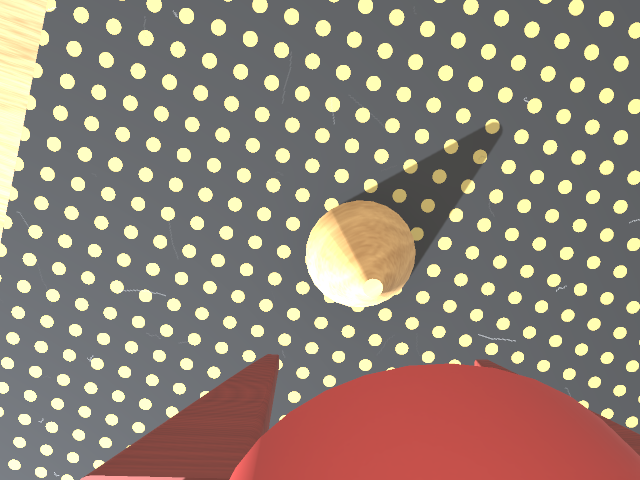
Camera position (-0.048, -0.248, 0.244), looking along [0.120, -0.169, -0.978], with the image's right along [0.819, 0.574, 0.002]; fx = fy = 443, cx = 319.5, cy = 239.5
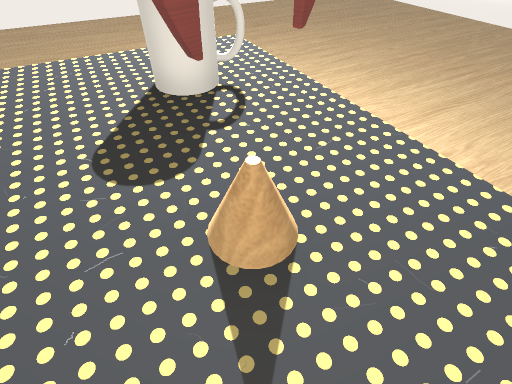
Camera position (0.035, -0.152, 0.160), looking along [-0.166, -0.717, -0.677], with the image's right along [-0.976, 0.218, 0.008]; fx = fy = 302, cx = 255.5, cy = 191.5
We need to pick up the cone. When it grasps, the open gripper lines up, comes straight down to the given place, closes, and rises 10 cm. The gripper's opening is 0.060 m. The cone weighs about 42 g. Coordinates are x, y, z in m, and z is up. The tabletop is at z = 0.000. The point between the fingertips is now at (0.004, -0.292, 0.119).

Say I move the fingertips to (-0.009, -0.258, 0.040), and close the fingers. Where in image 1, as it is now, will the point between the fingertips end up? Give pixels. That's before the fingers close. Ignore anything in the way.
(374, 213)

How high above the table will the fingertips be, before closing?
0.040 m

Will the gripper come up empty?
Yes

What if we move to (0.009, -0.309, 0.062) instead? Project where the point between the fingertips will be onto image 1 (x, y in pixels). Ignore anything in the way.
(346, 337)

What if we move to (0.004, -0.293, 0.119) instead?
(373, 368)

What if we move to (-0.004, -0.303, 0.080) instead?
(330, 325)

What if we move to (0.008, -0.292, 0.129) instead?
(392, 388)
